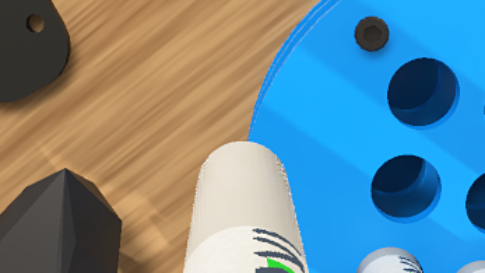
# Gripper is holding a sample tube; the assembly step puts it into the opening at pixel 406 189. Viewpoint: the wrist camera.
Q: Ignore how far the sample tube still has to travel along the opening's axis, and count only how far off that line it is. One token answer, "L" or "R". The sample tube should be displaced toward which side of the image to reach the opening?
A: R

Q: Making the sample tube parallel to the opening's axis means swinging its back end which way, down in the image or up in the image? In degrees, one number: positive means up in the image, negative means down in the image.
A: 0.7

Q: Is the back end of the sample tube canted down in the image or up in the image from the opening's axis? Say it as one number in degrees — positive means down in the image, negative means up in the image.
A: 0.7

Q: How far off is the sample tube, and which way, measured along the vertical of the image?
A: 11.4 mm toward the top

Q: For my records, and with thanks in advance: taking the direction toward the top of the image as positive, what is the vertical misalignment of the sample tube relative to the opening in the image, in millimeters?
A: +11.4 mm

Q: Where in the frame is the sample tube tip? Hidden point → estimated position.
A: (242, 184)

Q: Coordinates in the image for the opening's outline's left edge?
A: (370, 189)

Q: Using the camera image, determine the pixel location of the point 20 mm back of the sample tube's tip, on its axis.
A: (243, 222)

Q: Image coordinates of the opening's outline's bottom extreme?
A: (404, 223)

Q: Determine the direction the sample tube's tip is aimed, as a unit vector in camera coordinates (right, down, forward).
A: [0.00, -0.28, 0.96]

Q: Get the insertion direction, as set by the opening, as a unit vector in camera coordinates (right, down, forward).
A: [0.04, -0.27, 0.96]

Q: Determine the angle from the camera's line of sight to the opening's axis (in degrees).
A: 13.9

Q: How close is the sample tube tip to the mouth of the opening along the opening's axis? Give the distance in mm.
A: Unclear when looking along the axis: probably 40 to 61 mm. A look from the side would settle it.

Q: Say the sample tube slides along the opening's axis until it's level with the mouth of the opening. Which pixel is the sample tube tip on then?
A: (252, 126)

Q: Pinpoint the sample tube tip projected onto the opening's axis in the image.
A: (448, 268)

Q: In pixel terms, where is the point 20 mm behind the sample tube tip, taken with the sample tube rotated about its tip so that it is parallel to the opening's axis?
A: (236, 220)
